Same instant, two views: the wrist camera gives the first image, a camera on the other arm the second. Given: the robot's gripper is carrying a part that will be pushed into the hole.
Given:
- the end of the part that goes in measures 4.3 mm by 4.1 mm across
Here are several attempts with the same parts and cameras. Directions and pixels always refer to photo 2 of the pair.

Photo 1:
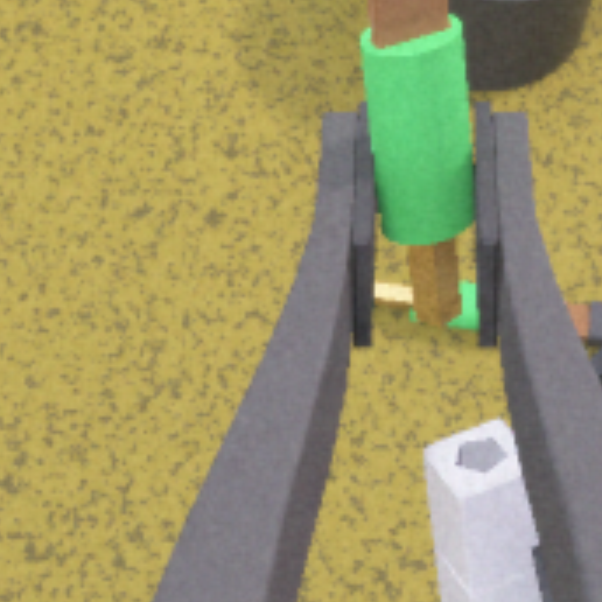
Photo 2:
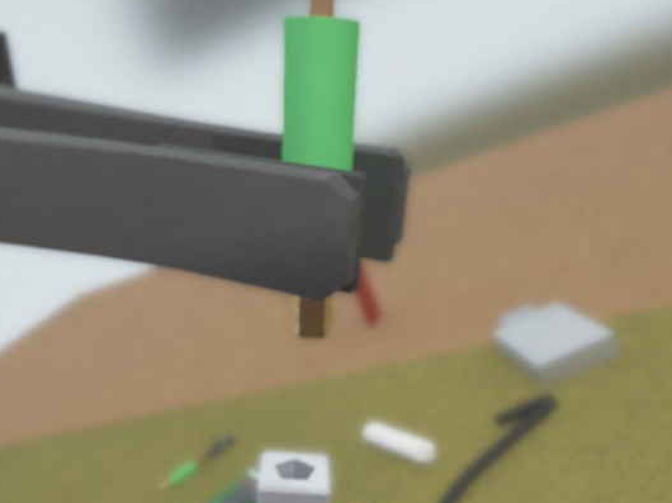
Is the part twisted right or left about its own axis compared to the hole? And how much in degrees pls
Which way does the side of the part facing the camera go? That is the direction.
left, 2°
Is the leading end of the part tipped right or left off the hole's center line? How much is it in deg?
right, 2°
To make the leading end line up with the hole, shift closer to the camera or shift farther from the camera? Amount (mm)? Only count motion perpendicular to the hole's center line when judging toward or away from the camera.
closer, 2 mm
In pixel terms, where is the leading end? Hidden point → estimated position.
(311, 333)
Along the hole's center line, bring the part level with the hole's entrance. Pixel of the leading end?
(302, 460)

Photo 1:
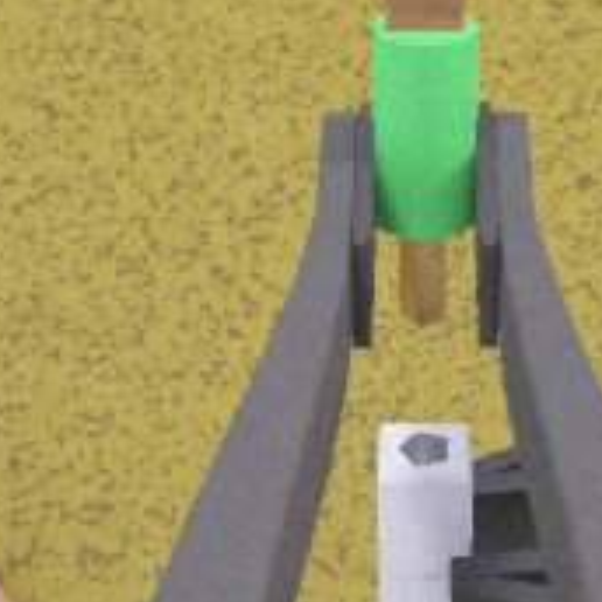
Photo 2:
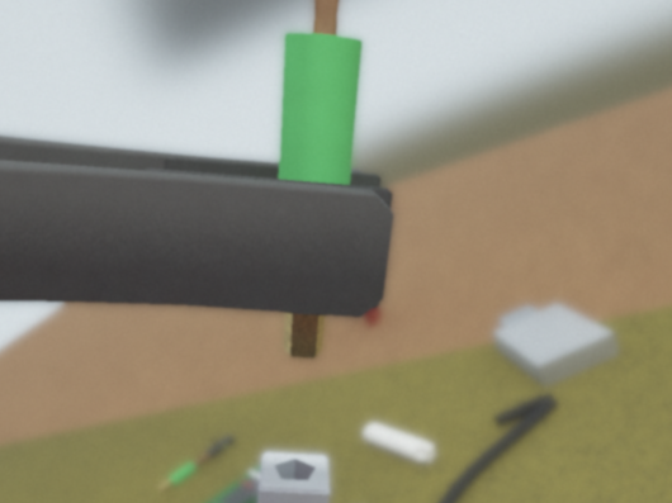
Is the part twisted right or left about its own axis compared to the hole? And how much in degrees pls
0°
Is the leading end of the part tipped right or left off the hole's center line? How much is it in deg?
0°
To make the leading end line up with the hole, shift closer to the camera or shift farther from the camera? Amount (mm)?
0 mm
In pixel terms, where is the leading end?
(302, 352)
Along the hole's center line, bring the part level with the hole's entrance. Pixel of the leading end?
(294, 469)
